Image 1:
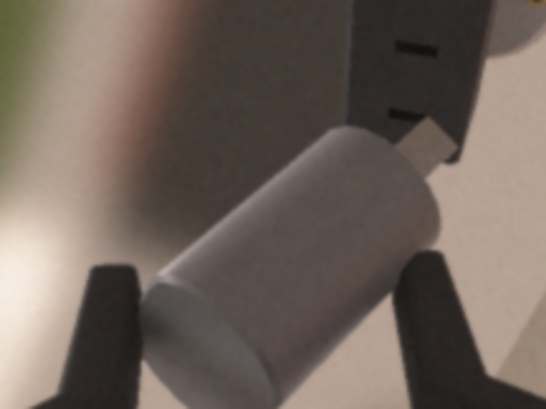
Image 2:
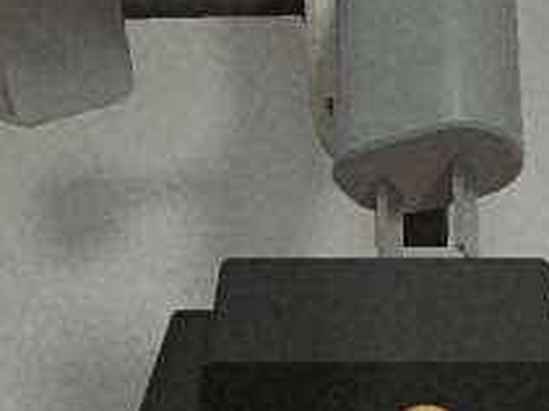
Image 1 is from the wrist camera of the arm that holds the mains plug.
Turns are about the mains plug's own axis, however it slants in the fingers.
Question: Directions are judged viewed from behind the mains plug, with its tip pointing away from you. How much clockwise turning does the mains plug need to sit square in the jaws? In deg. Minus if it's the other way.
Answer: -26
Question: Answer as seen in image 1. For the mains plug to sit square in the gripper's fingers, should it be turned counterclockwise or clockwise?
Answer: Counterclockwise
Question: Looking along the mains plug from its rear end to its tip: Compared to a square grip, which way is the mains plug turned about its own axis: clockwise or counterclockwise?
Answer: Clockwise
